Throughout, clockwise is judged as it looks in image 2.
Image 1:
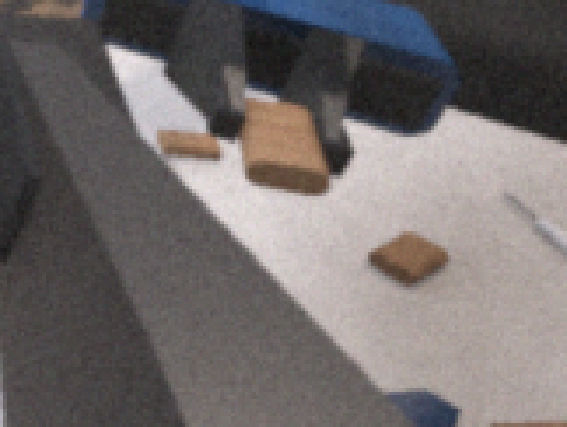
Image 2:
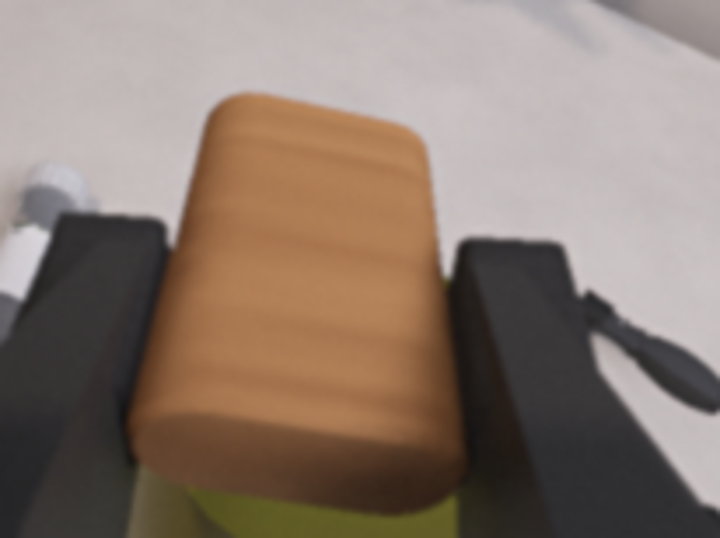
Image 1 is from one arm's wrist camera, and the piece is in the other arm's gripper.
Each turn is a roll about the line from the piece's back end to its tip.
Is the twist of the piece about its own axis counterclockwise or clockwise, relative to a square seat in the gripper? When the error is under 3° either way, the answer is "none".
Clockwise
